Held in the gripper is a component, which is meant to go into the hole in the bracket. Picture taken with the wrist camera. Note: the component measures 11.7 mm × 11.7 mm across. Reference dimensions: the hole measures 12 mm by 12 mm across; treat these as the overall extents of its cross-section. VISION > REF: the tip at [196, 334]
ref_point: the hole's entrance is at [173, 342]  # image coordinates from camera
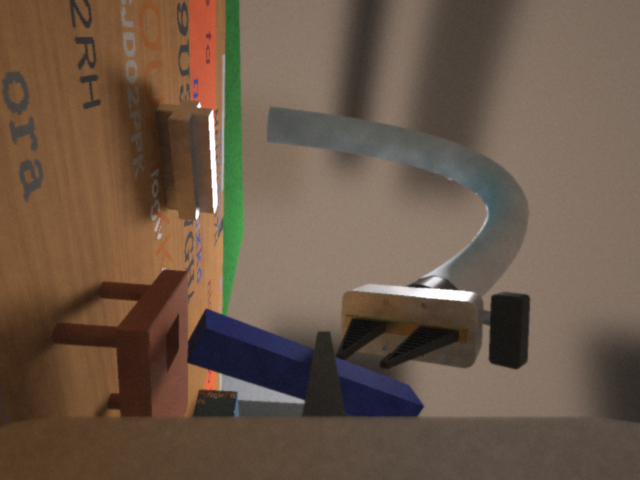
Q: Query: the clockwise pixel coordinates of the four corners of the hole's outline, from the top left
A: [179, 312], [179, 348], [166, 373], [166, 334]

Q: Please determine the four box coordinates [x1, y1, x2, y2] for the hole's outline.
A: [166, 312, 179, 373]

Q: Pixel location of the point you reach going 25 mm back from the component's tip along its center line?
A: [273, 361]

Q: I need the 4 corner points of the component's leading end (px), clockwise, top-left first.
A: [205, 308], [206, 328], [186, 362], [188, 340]

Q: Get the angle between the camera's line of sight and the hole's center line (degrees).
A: 76°

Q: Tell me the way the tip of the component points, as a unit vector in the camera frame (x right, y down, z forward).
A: [-0.83, -0.41, -0.39]

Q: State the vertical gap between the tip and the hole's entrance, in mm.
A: 5.4 mm

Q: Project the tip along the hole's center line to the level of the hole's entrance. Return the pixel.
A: [177, 333]

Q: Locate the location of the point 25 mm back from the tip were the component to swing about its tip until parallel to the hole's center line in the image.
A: [284, 340]

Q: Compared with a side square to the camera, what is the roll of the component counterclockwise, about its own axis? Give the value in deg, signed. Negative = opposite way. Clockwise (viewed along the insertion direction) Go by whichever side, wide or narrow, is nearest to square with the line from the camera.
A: 28

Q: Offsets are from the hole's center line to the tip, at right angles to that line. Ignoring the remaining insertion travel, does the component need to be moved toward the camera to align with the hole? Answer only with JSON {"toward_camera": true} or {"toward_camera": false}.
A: {"toward_camera": true}

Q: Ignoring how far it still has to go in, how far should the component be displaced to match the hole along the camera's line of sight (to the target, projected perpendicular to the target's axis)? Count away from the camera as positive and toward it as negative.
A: -3.5 mm

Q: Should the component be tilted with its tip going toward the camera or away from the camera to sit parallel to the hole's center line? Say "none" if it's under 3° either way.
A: away

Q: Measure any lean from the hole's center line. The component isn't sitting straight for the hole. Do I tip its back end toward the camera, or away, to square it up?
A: Toward

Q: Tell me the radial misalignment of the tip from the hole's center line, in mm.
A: 4.3 mm

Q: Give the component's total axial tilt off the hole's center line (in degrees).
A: 28°
